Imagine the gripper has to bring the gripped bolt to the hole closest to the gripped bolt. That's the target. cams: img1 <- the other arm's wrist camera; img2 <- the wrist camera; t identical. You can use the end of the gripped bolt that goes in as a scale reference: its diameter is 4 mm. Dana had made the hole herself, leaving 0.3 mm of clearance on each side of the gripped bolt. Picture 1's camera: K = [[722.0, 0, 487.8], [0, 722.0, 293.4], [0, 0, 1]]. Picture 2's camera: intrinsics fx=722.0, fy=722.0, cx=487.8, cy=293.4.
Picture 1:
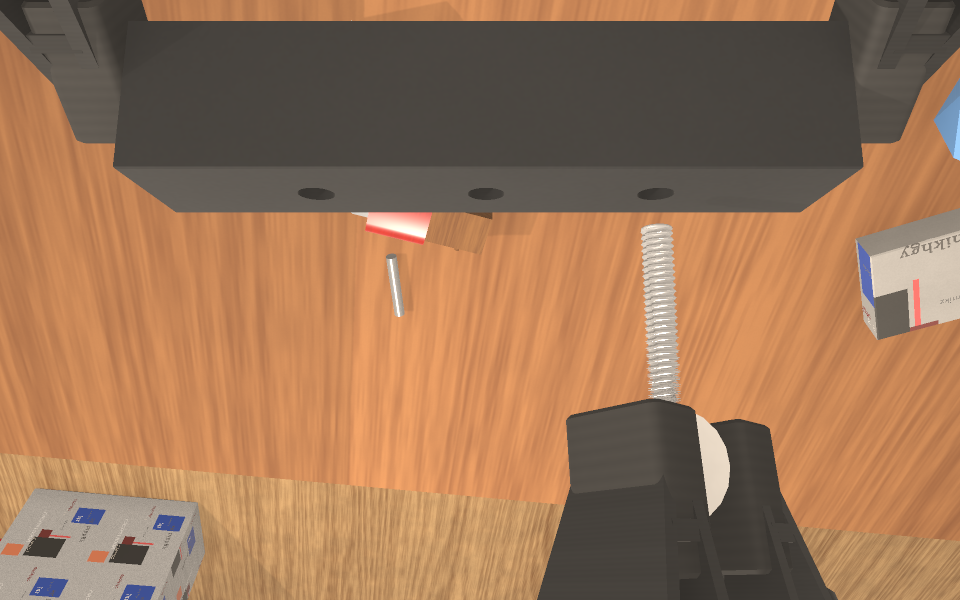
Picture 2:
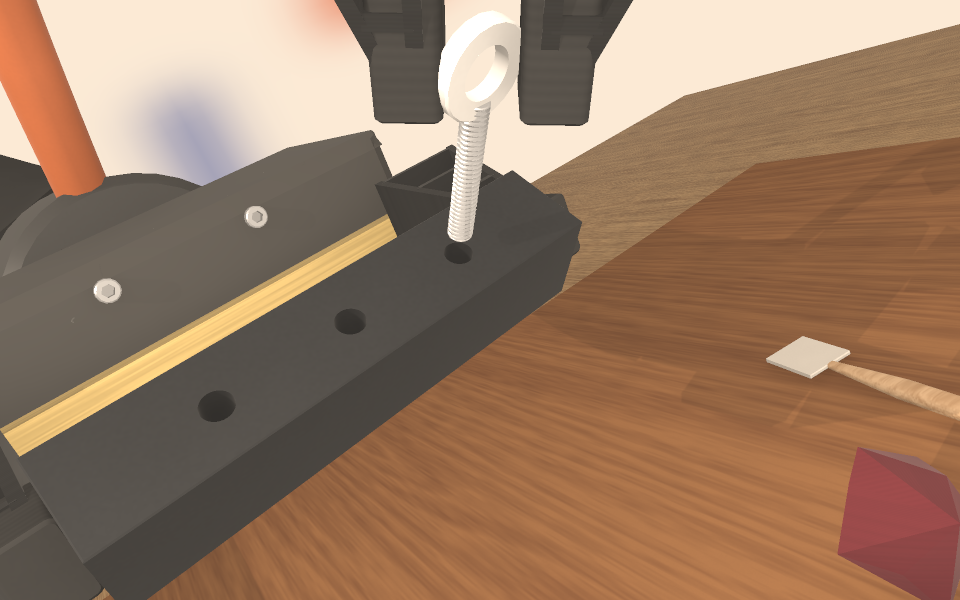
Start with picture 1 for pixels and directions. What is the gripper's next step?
It's lined up and straight, so push it straight in.
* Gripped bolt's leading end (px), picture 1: (656, 227)
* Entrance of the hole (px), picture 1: (655, 194)
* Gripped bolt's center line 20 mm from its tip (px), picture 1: (664, 388)
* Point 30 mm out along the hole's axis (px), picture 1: (667, 436)
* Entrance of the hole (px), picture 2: (458, 253)
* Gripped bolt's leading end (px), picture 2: (459, 233)
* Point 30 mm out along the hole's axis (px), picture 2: (478, 93)
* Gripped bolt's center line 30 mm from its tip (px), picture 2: (481, 62)
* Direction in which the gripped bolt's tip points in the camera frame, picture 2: [-0.12, 0.64, 0.76]
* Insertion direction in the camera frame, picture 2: [-0.12, 0.64, 0.76]
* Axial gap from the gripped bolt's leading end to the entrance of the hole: 4.4 mm
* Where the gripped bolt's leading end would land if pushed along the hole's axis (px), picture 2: (457, 253)
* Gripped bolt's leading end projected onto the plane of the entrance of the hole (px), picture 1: (654, 193)
